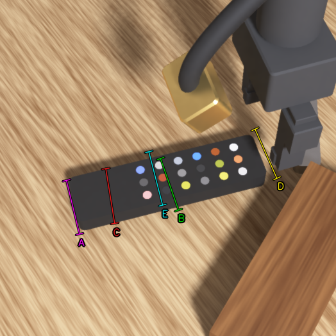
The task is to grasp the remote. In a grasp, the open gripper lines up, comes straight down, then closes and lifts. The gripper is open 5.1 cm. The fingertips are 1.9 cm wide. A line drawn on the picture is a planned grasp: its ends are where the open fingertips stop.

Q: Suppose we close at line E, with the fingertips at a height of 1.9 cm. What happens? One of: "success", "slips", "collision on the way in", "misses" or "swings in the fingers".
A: misses
